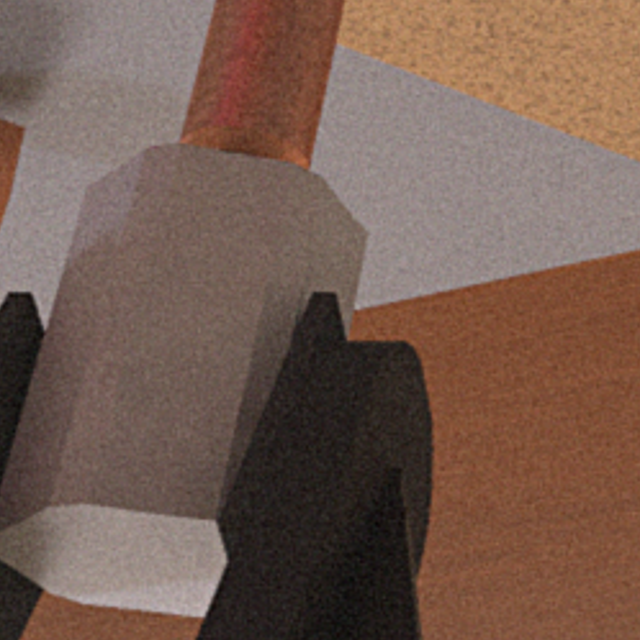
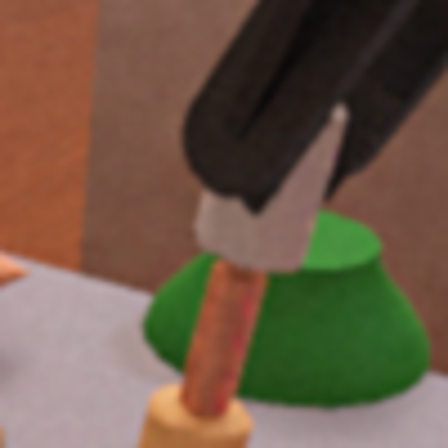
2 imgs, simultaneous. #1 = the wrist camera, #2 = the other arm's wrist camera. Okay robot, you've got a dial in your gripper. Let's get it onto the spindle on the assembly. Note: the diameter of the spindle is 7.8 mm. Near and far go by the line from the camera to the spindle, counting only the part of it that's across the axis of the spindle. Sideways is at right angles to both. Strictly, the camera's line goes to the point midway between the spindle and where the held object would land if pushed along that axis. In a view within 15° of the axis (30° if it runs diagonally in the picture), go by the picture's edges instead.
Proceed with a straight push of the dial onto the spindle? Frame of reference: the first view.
Yes. It's lined up and straight, so push it straight on.
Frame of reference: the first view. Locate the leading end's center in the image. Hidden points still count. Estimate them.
(230, 213)
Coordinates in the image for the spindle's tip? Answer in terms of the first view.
(240, 174)
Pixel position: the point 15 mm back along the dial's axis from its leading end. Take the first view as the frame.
(176, 441)
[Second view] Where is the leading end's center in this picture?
(247, 247)
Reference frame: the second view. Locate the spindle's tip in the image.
(242, 266)
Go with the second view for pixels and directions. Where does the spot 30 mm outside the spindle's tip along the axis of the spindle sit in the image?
(298, 62)
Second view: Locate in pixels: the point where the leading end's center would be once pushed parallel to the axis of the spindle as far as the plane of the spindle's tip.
(242, 266)
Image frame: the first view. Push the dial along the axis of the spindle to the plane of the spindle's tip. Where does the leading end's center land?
(239, 173)
